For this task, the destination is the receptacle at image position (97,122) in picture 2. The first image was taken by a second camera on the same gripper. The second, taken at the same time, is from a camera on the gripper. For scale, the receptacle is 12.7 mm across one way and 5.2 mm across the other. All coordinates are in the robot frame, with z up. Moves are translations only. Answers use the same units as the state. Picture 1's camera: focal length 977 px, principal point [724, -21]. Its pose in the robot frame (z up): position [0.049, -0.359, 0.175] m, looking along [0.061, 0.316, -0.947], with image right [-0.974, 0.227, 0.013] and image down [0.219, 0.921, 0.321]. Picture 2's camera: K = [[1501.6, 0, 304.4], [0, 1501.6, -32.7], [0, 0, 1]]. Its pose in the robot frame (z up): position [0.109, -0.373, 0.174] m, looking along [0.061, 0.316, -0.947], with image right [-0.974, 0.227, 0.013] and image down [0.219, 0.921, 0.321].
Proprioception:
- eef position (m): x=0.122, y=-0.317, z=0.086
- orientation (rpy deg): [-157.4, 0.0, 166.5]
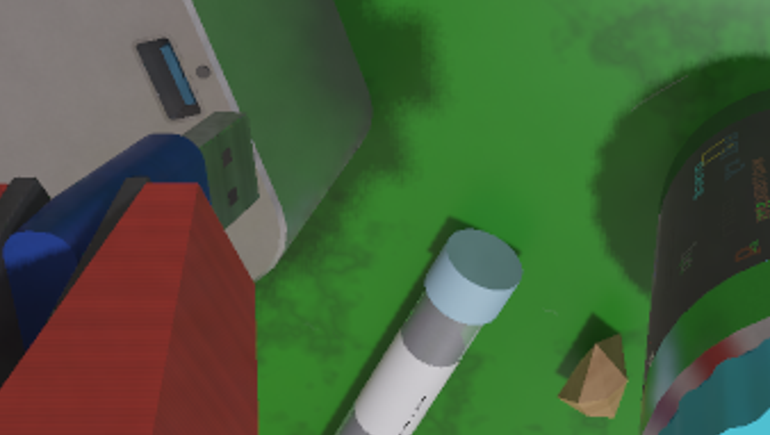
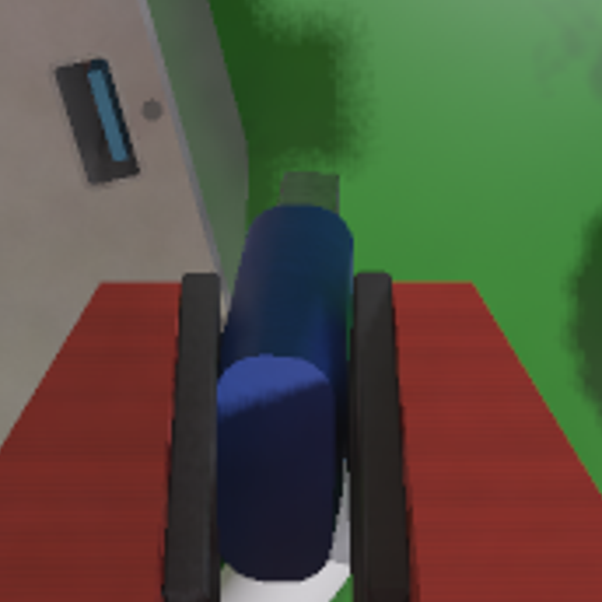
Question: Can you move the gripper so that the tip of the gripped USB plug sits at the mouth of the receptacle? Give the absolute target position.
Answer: x=0.141, y=-0.322, z=0.064
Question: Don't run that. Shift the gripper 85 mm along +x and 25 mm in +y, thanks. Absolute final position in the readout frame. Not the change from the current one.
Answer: x=0.207, y=-0.292, z=0.086
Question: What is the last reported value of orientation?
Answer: [-157.4, 0.0, 166.5]
